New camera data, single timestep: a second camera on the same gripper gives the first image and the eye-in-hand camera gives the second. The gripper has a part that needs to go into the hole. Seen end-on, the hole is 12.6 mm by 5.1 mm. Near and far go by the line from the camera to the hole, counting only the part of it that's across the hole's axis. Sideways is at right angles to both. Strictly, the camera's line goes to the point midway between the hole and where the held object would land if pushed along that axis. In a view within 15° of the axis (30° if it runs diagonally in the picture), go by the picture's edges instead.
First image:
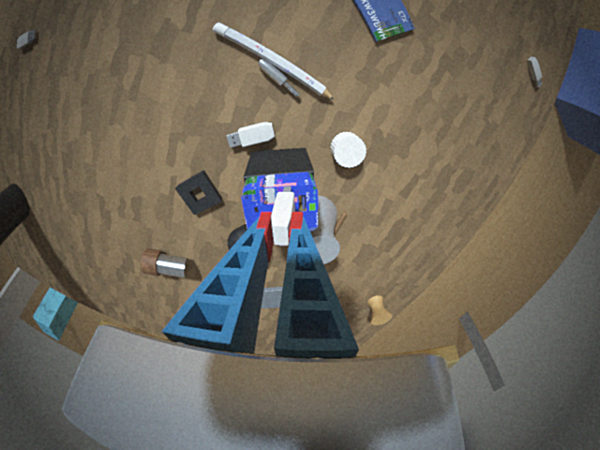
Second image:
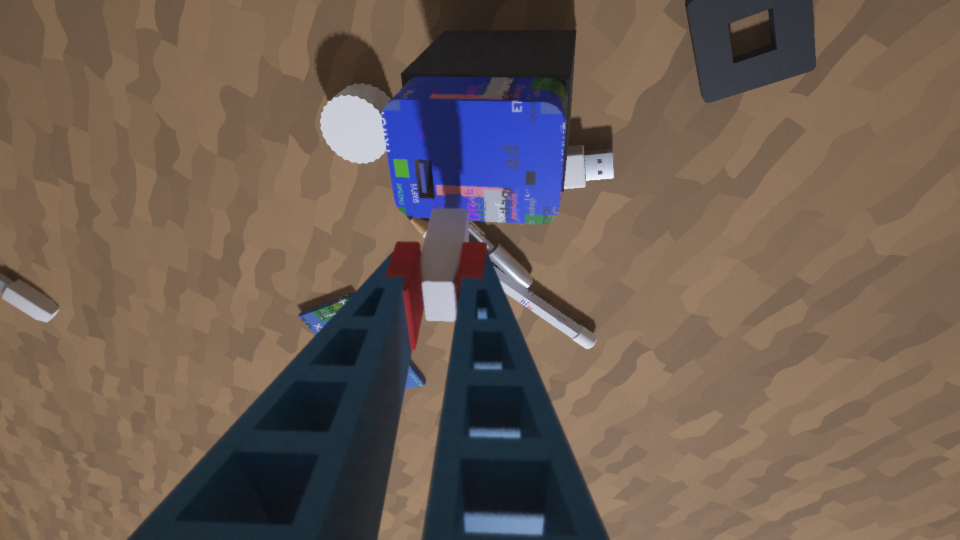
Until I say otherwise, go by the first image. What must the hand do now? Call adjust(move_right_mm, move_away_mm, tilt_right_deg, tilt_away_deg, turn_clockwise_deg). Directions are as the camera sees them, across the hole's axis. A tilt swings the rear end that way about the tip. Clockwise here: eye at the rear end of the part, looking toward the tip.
adjust(8.3, 9.5, 7, 0, -1)

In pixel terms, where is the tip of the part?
(288, 194)

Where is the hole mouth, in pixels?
(302, 203)

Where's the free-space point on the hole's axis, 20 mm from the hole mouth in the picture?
(305, 220)

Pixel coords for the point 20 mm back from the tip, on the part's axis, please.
(285, 211)

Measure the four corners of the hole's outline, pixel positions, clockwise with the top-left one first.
(298, 195), (305, 194), (306, 211), (298, 211)

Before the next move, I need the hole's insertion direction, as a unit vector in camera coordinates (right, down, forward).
[-0.08, -0.58, 0.81]

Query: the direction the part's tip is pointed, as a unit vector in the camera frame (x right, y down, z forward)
[0.05, -0.59, 0.81]

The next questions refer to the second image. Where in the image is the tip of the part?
(455, 211)

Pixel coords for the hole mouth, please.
(424, 179)

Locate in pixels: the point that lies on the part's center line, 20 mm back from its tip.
(448, 249)

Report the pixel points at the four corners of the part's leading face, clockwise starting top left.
(446, 193), (461, 193), (463, 229), (448, 228)

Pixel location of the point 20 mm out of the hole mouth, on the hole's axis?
(405, 214)

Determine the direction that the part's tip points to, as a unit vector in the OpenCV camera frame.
[0.05, -0.59, 0.81]

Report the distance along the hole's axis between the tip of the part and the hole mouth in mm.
2.4 mm

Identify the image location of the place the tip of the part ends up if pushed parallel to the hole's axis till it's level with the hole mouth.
(456, 207)

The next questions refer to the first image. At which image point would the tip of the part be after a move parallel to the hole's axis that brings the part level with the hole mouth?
(288, 192)
